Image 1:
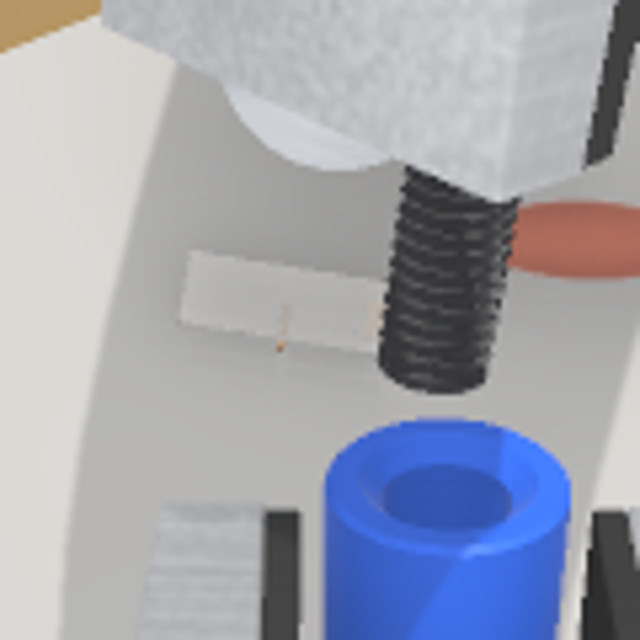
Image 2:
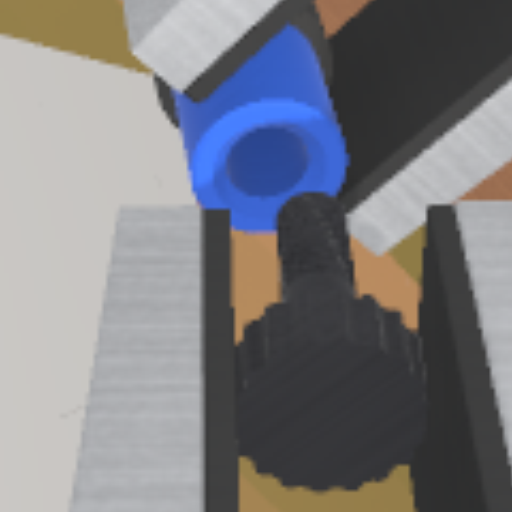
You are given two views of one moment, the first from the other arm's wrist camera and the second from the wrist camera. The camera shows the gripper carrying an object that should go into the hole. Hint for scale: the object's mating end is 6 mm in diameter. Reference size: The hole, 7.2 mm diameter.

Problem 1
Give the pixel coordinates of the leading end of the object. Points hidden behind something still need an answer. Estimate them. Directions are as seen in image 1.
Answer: (431, 369)
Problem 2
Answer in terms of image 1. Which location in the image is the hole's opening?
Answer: (448, 479)
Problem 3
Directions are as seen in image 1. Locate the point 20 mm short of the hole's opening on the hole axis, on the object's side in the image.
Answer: (468, 129)
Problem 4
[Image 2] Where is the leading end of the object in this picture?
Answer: (311, 219)
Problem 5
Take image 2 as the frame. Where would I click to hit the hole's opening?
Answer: (269, 171)
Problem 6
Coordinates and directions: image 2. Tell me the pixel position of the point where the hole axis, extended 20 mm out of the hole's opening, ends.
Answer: (308, 318)
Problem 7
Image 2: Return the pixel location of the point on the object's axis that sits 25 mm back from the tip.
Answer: (330, 417)
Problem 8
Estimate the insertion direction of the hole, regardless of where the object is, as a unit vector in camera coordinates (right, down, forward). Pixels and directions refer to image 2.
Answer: [-0.13, -0.67, 0.73]
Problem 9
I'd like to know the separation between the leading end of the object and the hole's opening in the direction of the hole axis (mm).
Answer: 8 mm
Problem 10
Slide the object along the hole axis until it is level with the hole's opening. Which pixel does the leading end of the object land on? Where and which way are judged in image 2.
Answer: (296, 166)
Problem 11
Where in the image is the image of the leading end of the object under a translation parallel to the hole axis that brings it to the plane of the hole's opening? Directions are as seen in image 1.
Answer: (425, 498)
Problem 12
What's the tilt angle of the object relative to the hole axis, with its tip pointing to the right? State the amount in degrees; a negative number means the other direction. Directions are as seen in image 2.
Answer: +6
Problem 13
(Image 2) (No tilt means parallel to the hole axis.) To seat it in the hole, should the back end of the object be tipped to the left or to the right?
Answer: right
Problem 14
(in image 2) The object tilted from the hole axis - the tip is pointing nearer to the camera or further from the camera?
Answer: Further
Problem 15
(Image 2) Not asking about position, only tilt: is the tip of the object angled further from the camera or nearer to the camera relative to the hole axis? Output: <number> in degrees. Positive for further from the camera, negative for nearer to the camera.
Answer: +4
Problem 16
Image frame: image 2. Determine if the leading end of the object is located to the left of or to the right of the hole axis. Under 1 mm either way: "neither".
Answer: Right
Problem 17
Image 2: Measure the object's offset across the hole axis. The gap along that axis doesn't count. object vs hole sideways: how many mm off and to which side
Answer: 2 mm, right
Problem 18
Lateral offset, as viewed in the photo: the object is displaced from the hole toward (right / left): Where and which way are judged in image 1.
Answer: Left
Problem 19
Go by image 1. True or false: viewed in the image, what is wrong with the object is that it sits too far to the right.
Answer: False
